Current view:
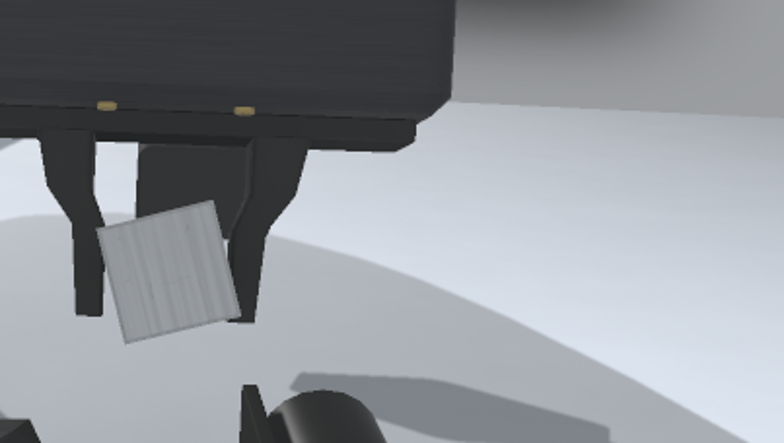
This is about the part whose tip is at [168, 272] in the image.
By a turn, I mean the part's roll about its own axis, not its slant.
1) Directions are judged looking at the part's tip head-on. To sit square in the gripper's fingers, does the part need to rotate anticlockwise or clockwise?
clockwise

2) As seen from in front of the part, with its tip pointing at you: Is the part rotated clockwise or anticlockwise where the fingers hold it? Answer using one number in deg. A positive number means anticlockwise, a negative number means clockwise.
16.4

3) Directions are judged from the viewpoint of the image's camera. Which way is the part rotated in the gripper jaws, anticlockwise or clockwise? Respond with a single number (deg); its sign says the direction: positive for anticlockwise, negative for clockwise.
16.4

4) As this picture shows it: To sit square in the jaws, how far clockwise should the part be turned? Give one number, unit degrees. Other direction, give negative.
16.4
